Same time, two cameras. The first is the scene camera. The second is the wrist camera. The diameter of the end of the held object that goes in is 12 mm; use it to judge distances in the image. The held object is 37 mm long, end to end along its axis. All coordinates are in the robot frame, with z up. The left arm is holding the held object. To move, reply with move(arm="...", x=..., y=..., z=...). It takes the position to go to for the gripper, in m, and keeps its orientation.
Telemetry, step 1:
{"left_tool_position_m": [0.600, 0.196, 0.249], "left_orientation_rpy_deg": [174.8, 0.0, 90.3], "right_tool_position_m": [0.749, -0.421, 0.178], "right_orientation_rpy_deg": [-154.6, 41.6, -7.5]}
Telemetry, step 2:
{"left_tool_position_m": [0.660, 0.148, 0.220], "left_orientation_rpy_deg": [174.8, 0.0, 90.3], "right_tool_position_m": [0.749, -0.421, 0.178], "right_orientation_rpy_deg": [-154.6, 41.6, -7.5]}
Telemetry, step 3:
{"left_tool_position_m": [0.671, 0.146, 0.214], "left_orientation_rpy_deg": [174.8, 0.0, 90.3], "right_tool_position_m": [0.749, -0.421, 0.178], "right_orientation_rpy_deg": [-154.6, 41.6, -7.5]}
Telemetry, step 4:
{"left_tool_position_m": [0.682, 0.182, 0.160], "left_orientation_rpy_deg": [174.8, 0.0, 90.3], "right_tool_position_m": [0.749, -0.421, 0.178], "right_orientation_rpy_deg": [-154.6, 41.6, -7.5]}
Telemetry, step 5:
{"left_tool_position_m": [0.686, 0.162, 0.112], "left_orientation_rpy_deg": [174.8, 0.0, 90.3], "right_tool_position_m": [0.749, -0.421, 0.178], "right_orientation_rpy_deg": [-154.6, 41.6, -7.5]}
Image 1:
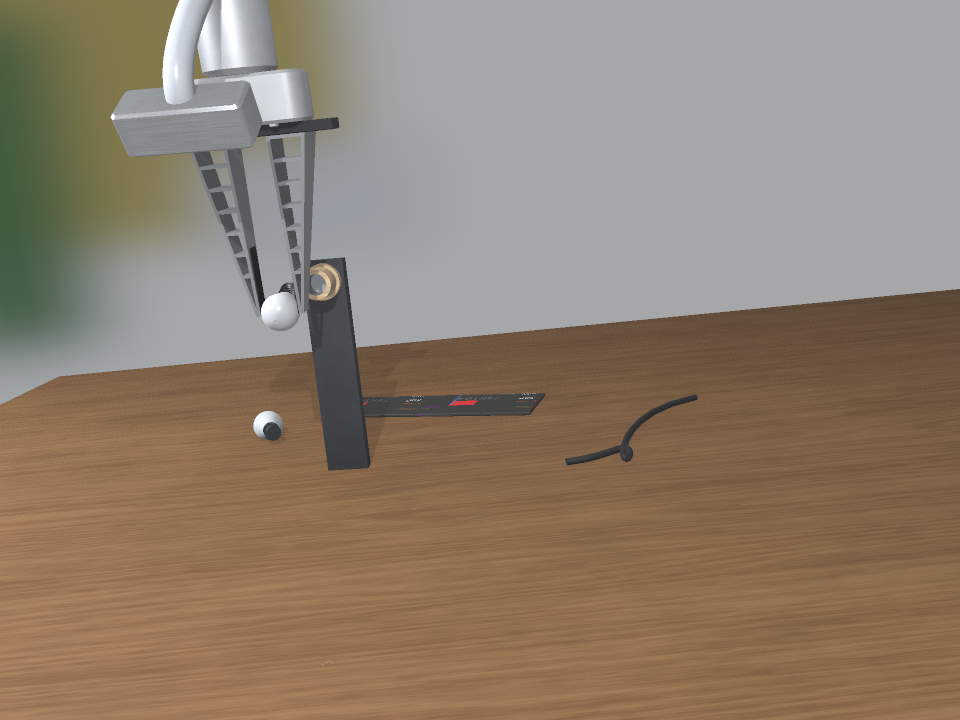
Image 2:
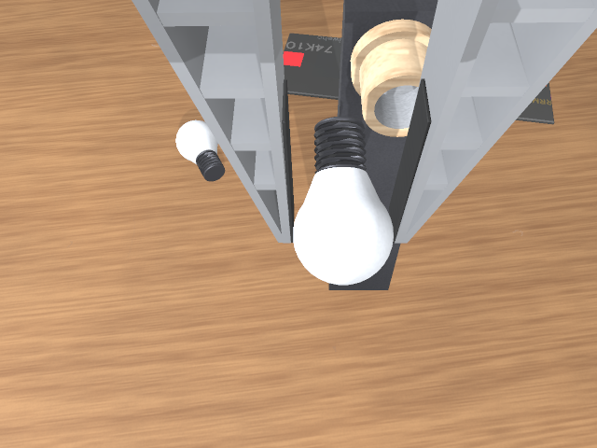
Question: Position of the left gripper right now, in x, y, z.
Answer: [0.686, 0.162, 0.112]

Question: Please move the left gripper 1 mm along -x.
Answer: move(arm="left", x=0.685, y=0.162, z=0.112)
